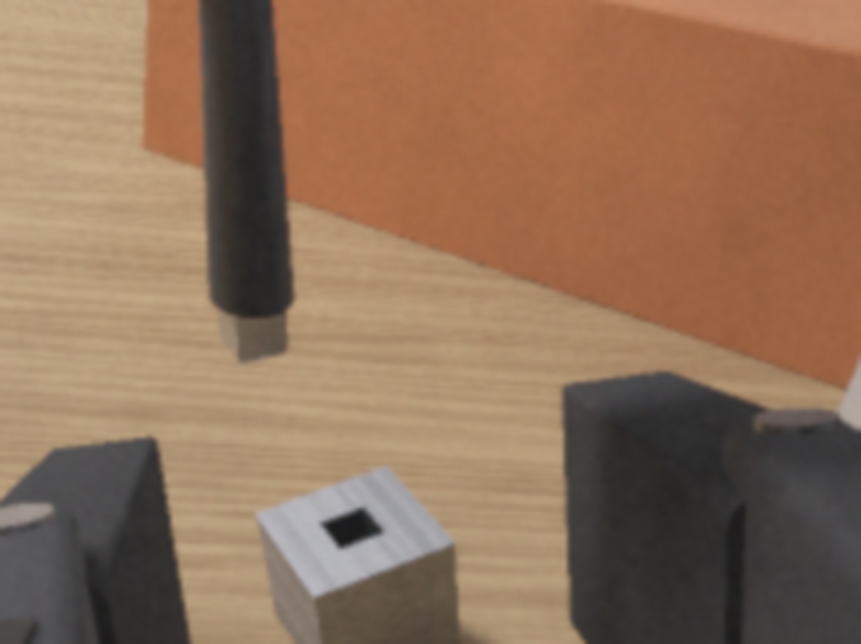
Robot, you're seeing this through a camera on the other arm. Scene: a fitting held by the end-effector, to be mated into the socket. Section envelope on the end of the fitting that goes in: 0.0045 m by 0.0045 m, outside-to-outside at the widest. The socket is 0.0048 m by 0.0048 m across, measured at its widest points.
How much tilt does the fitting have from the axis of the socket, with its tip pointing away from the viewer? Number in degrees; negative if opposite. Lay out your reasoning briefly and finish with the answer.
If it were straight, the fitting would be seen about 61° from end-on
It's seen about 62° from end-on
Its rear end leans 62 - 61 = 1° away from the viewer, so its tip points toward the viewer
Final answer: -1

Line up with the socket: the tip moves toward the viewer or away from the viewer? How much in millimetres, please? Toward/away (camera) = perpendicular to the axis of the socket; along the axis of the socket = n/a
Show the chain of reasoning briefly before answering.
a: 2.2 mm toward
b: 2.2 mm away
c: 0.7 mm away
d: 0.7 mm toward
Tip at [254, 349], socket at [352, 527]
Gap along the axis ≈ 22.5 mm
Pushed straight in, it lands at [289, 551]
Its miss has a component of 14.1 px toward the viewer
Scale that way ≈ 6.27 px/mm
Offset = 14.1 / 6.27 = 2.2 mm
Final answer: b

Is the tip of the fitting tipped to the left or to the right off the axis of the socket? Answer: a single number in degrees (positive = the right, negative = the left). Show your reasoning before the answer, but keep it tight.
Tip at [254, 349]
20 mm back along its center line: [241, 105]
If it were straight, that would be at [212, 110]
The difference has a component of 29.1 px to the right
At about 13.44 px/mm, that's 29.1 / 13.44 = 2.2 mm
Its rear end leans asin(2.2 / 20) = 6° that way, so its tip points to the left
Final answer: -6

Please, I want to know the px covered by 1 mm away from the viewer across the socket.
6.2

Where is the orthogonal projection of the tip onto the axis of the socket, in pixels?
[326, 324]

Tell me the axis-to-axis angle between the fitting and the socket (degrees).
6°
